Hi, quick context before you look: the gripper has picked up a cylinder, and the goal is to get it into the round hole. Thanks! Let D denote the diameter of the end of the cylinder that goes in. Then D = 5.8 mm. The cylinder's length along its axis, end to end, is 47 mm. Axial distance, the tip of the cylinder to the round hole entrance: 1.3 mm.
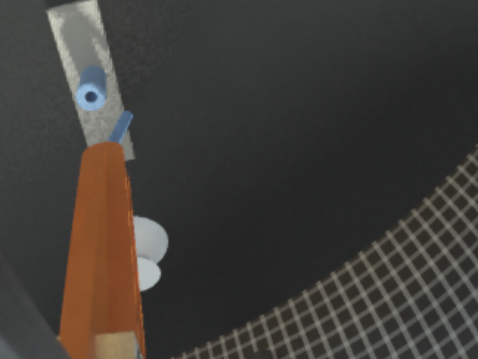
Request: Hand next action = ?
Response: Tilt the cylinder's rear end 18 deg to the right and 9 deg nearer to the camera, pivoting on its tip. Move the cylinder 18.3 mm to the left and 9.6 mm nearer to the camera. Then slide it straight in.
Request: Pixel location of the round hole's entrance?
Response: (90, 97)
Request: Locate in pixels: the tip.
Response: (127, 115)
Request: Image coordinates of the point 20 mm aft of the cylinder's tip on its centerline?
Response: (115, 138)
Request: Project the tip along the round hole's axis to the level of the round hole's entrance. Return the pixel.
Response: (127, 114)
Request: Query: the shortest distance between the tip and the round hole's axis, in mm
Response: 20.7 mm
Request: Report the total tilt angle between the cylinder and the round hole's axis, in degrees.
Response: 20 deg
